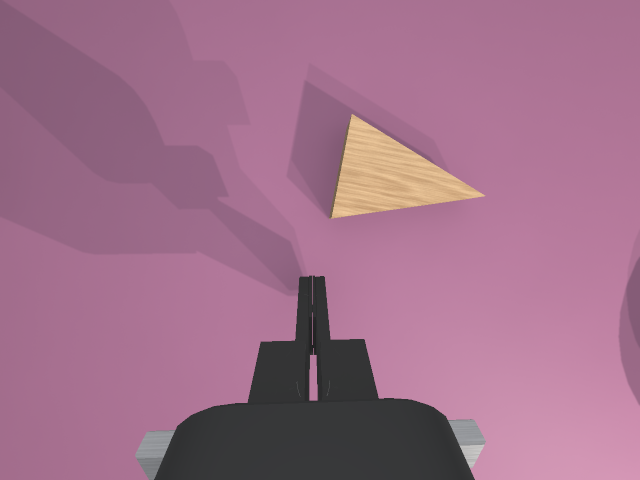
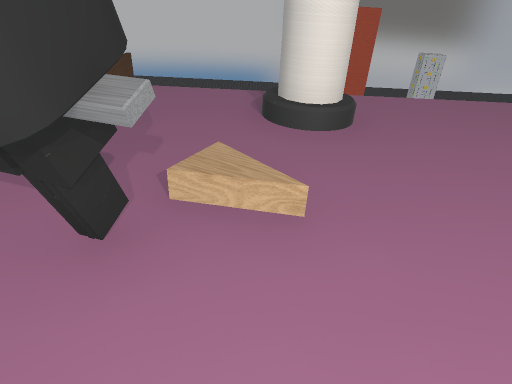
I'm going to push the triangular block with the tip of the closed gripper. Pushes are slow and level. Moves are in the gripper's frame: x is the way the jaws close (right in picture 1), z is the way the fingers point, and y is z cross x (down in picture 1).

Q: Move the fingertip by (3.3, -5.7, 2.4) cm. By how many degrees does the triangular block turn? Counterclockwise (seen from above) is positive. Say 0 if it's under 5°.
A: -41

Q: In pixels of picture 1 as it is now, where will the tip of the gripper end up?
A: (378, 167)

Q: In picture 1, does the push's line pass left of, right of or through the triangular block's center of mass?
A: Left of it
